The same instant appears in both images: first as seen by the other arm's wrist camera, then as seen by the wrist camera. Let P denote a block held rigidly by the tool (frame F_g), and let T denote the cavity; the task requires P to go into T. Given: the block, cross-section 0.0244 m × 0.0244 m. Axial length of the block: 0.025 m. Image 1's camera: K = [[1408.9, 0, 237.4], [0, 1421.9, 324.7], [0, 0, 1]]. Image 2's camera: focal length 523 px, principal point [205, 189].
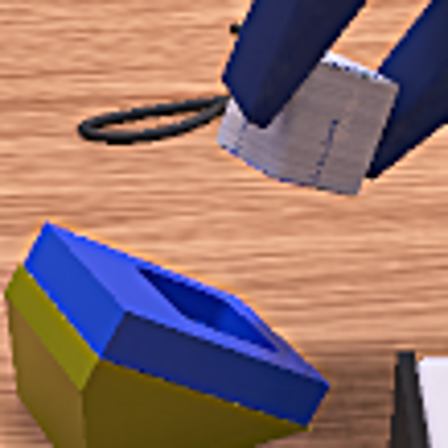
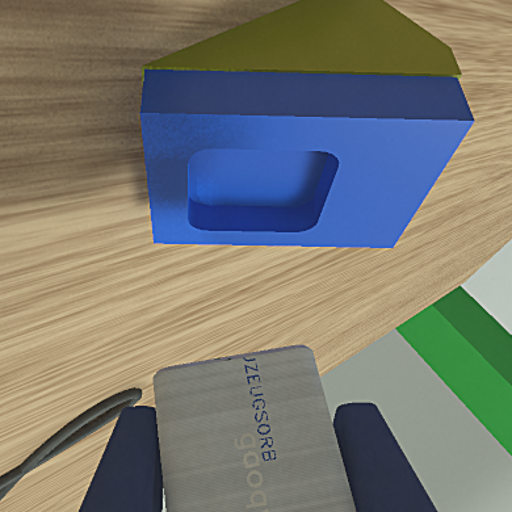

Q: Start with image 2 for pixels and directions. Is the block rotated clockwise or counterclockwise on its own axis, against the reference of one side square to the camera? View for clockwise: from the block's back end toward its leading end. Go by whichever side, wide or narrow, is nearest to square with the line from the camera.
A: clockwise
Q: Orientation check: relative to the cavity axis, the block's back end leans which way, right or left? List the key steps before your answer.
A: Leading end at [231, 374]
10 mm back along its center line: [243, 440]
If it were straight, that would be at [232, 440]
The difference has a component of 10.4 px right
At about 6.48 px/mm, that's 10.4 / 6.48 = 1.6 mm
Its back end leans asin(1.6 / 10) = 9° that way, so its leading end points left
Final answer: right
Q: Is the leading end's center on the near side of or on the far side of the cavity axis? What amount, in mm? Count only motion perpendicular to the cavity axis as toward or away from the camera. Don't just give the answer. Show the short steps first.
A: Image 2: leading end at [231, 374], cavity at [257, 195]
Image 1: leading end at [285, 170], cavity at [206, 308]
Let g be the gap along the axis, d the offset away from image 2's camera, and s the offset to the right in image 2
s ≈ -6.1 mm
In image 2 it looks 29.3 mm out along the axis: 0.82 g + 0.57 d + 0.02 s = 29.3
In image 1 it looks 0.3 mm across the axis (right is positive): -0.69 d - 0.73 s = 0.3
Solving: g = 31.7 mm, d = 6.0 mm
Final answer: 6.0 mm to the far side
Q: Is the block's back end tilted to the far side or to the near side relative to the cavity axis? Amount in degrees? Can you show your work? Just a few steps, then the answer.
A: Leading end at [231, 374]
10 mm back along its center line: [243, 440]
If it were straight, that would be at [232, 440]
The difference has a component of 0.8 px to the far side
At about 1.29 px/mm, that's 0.8 / 1.29 = 0.6 mm
Its back end leans asin(0.6 / 10) = 3° that way, so its leading end points to the near side
Final answer: 3° to the far side
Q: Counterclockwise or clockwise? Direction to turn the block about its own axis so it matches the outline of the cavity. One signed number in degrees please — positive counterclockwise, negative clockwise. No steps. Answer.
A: -3
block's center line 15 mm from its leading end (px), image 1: [310, 101]
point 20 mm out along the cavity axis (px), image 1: [253, 224]
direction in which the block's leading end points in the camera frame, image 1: [-0.33, 0.90, 0.27]
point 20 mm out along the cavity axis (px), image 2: [264, 292]
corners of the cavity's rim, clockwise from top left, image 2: [188, 148], [344, 151], [313, 232], [187, 230]
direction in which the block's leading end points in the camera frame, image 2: [-0.16, -0.83, 0.54]
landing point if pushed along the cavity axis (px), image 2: [227, 213]
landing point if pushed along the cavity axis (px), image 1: [212, 302]
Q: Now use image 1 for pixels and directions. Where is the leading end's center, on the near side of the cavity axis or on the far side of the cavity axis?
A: far side
